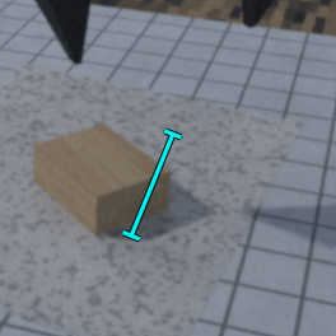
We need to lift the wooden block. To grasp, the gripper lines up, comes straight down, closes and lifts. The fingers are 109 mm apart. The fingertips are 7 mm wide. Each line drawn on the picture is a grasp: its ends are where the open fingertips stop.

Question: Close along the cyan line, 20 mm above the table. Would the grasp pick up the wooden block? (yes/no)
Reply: no
